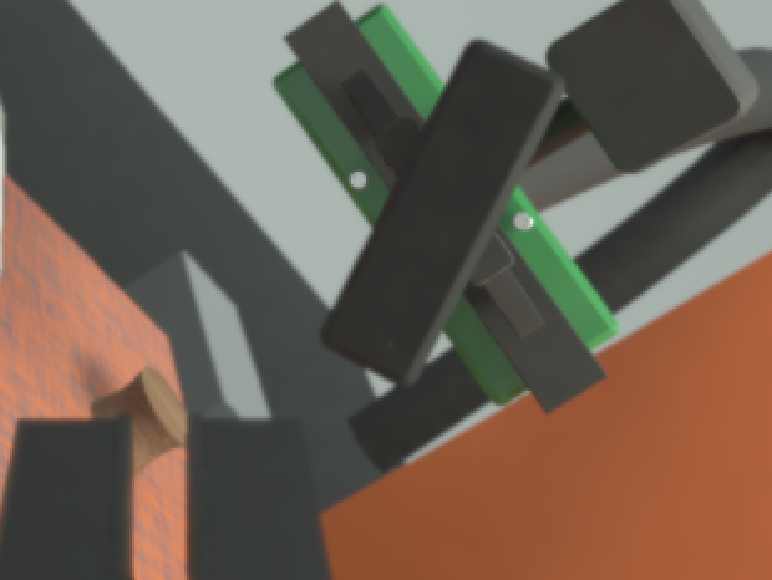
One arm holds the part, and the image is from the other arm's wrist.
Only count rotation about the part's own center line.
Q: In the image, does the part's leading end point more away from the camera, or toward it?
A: Toward
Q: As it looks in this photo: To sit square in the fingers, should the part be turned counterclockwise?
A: No
